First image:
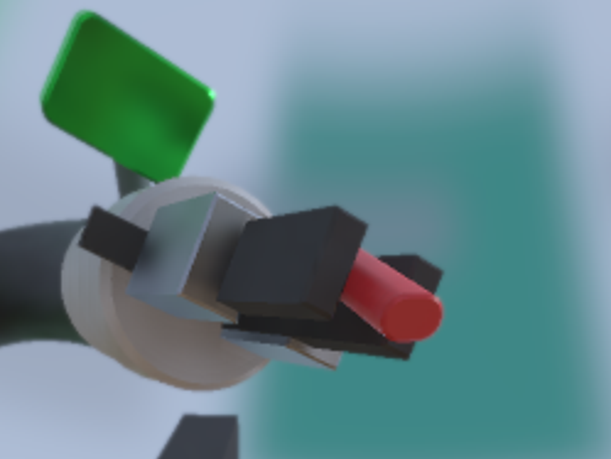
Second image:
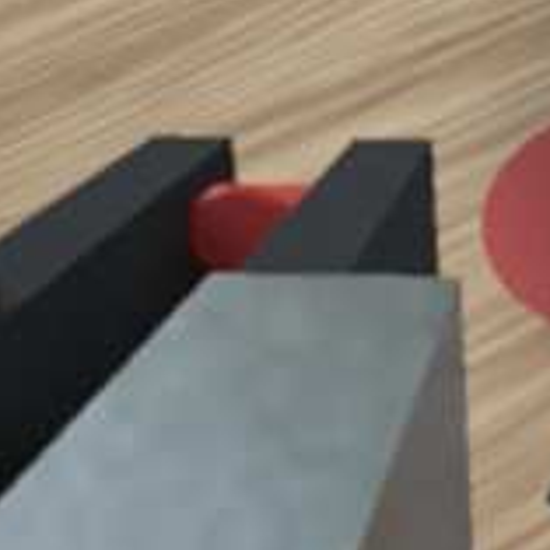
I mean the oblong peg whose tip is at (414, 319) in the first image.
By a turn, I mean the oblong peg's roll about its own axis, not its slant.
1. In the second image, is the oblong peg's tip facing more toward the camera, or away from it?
away
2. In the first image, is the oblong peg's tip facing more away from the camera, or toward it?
toward
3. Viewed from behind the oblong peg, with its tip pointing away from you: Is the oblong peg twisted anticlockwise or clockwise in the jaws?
clockwise
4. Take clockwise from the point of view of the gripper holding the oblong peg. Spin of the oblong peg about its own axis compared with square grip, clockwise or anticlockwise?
clockwise
